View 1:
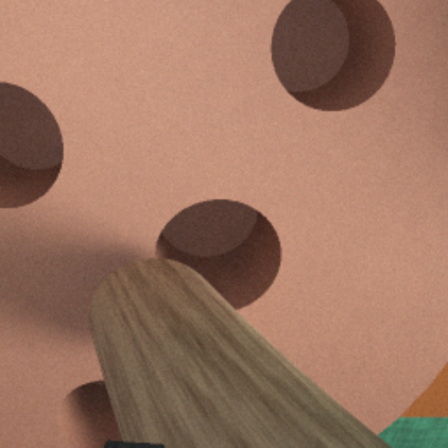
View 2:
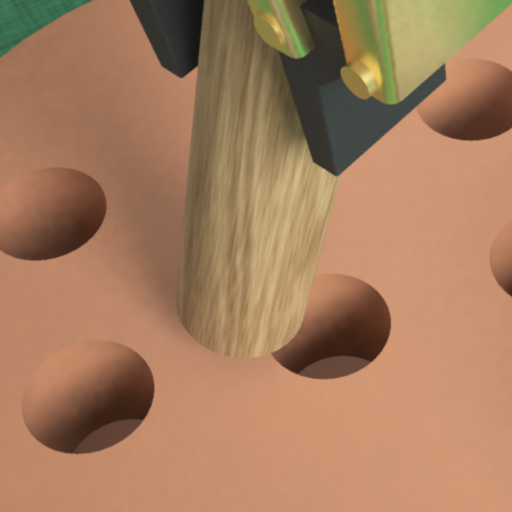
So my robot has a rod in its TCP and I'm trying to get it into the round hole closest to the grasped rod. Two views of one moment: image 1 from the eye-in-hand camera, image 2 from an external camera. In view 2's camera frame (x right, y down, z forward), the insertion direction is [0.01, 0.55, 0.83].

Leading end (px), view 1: (153,318)
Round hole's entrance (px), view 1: (218,258)
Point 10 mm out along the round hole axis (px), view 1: (223,279)
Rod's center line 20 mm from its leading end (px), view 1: (178,358)
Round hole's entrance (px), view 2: (327,324)
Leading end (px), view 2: (241,302)
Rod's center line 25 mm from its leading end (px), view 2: (254,228)
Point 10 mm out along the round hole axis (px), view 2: (322,295)
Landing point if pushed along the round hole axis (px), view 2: (245,320)
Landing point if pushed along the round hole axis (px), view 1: (154,303)

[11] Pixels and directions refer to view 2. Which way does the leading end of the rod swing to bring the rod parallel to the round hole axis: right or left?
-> Right

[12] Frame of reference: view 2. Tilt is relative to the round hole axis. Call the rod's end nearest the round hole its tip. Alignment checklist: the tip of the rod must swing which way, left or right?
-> right

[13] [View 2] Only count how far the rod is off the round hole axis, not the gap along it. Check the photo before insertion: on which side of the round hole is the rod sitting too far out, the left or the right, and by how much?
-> The left, 15.5 mm

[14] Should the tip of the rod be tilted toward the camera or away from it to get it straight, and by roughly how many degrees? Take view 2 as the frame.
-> Toward the camera, 5°

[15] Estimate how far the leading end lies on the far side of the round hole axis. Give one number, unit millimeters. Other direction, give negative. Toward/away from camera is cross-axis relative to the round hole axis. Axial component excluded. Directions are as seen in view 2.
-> 5.1

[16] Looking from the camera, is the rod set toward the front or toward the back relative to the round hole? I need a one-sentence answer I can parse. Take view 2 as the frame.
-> It is set toward the back.

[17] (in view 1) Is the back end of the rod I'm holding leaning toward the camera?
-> Yes.

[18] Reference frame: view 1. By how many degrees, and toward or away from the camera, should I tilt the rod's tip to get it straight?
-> 7 degrees, toward the camera.

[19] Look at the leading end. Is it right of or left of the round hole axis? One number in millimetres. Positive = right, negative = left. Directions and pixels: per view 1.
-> -13.6

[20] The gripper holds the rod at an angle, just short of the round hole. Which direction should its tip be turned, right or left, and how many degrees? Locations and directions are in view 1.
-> Right, 12 degrees

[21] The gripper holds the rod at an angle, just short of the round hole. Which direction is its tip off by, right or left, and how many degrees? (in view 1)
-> Left, 12 degrees
